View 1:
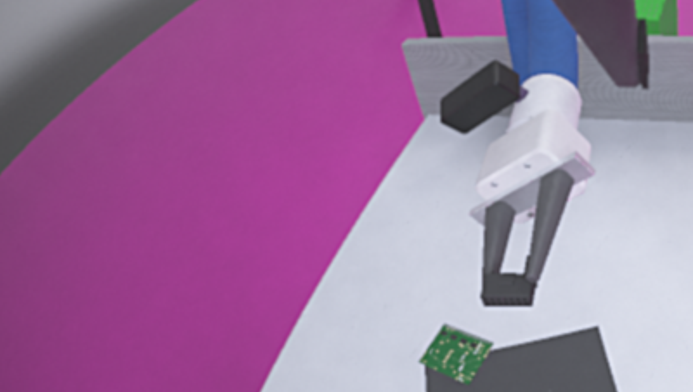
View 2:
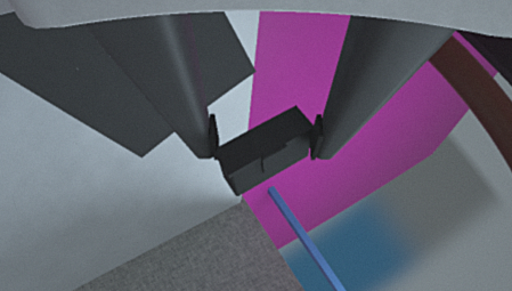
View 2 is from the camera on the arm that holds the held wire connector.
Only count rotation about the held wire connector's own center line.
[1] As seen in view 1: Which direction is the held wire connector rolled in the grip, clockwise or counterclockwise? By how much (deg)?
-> 31° clockwise
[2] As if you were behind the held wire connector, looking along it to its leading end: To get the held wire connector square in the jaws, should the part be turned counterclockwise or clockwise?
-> clockwise
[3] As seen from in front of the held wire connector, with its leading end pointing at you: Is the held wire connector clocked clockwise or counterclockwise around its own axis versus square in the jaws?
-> clockwise
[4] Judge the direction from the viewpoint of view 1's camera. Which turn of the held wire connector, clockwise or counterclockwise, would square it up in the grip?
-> counterclockwise
